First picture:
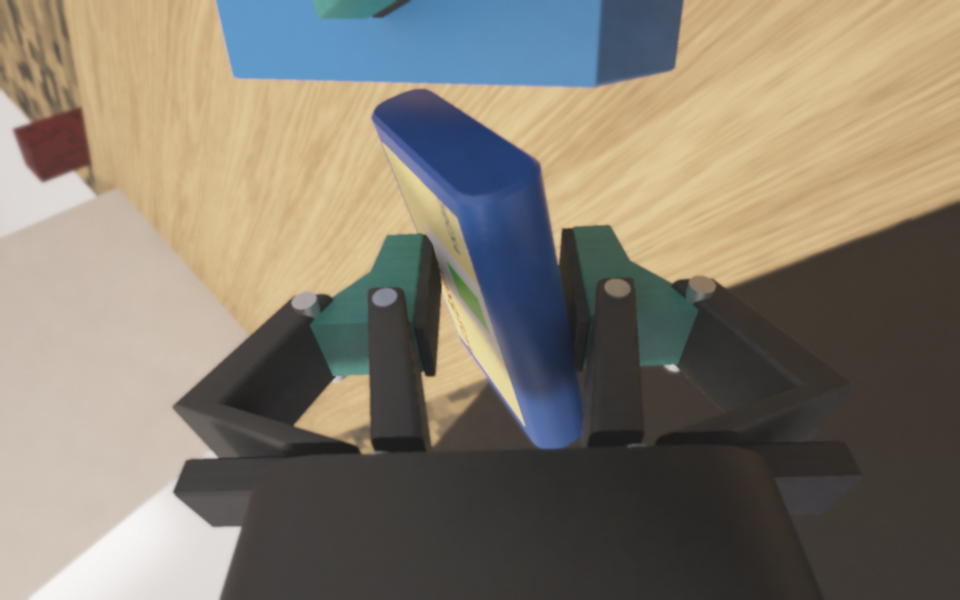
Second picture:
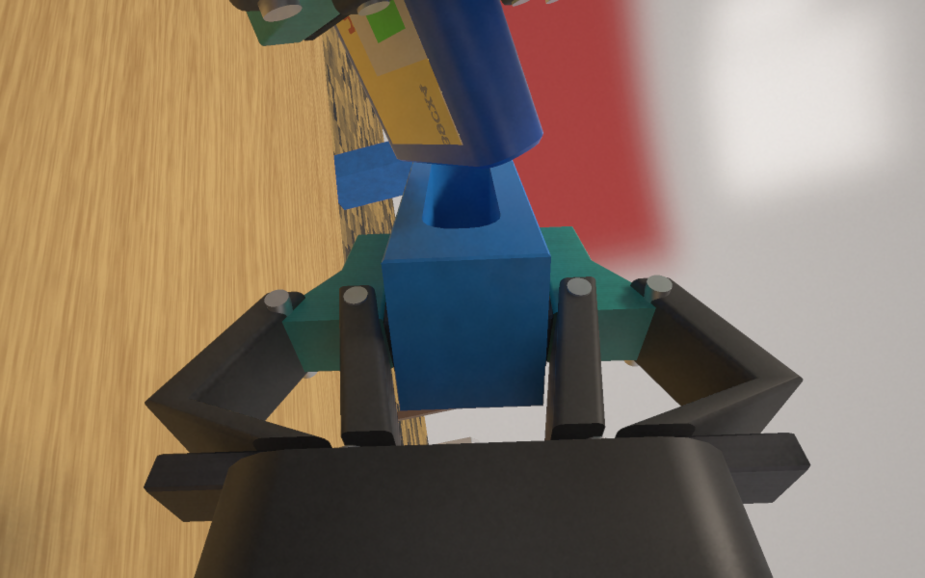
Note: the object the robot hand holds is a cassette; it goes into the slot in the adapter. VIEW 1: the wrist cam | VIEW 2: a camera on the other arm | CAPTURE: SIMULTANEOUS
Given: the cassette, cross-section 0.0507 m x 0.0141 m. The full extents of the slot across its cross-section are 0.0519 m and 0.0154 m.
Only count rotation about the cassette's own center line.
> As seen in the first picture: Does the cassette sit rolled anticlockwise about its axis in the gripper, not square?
Yes

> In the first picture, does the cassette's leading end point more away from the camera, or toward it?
Toward

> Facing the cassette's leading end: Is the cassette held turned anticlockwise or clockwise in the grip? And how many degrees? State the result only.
27.5° anticlockwise
